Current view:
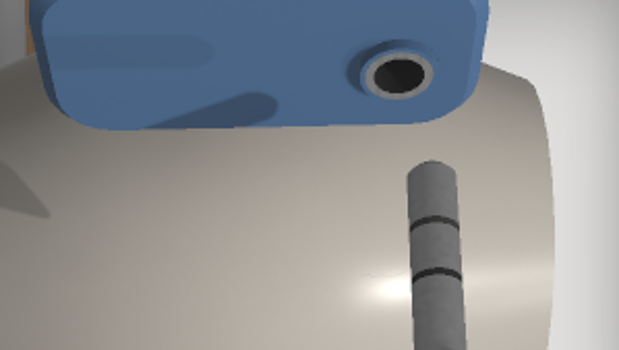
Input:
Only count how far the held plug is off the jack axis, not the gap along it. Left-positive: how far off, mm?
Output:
-3 mm
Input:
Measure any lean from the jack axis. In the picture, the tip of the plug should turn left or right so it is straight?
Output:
left
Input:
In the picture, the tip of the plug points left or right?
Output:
right
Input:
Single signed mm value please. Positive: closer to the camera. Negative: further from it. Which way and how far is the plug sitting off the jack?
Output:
2
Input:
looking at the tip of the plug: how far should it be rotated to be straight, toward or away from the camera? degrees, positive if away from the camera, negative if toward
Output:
+2.3°
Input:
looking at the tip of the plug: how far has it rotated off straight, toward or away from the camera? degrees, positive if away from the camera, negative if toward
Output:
-2.3°
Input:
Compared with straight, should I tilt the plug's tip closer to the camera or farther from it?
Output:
Farther from the camera.
